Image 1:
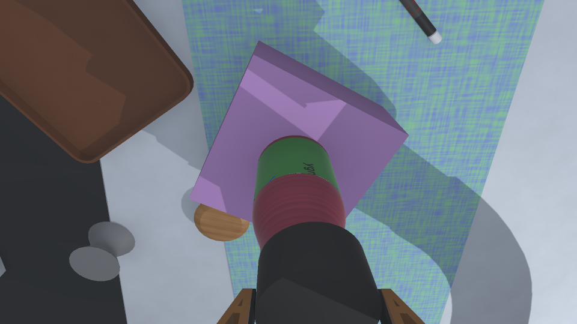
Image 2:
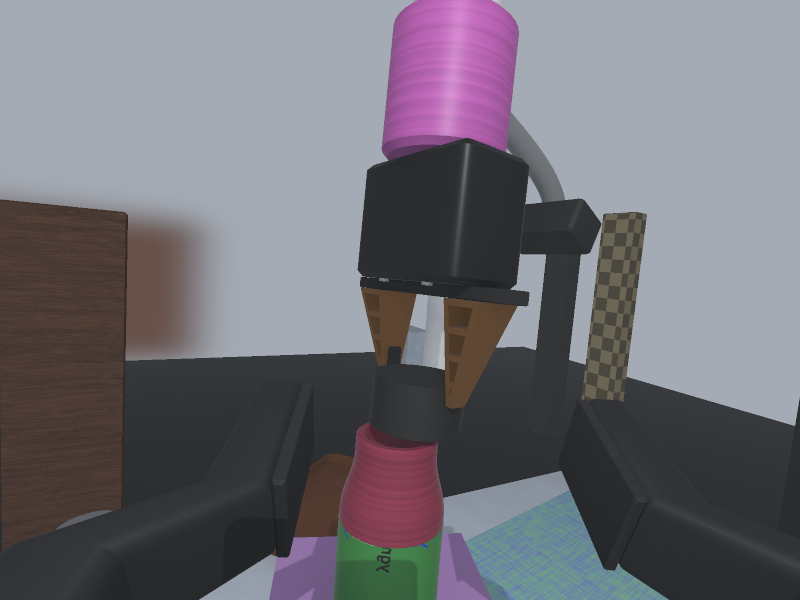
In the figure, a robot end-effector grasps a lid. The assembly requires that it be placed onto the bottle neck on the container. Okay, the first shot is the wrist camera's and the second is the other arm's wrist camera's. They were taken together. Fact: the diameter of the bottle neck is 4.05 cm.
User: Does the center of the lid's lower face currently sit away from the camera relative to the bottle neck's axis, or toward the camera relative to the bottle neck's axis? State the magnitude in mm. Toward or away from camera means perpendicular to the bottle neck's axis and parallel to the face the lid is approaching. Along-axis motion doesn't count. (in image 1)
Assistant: toward, 7.7 mm
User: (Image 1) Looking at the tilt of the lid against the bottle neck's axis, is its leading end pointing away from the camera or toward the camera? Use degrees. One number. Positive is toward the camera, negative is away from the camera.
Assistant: -3
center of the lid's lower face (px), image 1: [311, 264]
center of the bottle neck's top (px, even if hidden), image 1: [303, 269]
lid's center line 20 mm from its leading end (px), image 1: [317, 303]
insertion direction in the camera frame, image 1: [-0.03, -0.48, 0.87]
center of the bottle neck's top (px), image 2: [397, 433]
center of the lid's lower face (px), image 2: [414, 424]
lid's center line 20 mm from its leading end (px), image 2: [419, 384]
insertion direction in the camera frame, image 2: [-0.08, 0.99, 0.09]
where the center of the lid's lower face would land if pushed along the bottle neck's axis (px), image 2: [414, 432]
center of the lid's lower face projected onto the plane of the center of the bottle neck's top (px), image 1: [310, 256]
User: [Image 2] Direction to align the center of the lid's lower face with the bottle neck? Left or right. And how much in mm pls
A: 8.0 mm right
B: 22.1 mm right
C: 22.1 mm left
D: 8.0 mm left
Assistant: D
